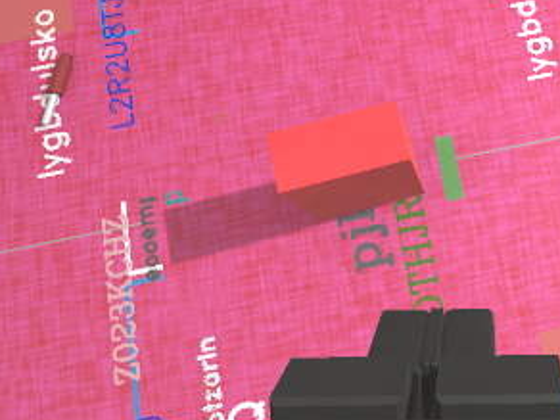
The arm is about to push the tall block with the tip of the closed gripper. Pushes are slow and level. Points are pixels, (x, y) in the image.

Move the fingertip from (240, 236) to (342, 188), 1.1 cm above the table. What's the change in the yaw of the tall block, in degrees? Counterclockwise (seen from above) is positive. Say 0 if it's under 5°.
0
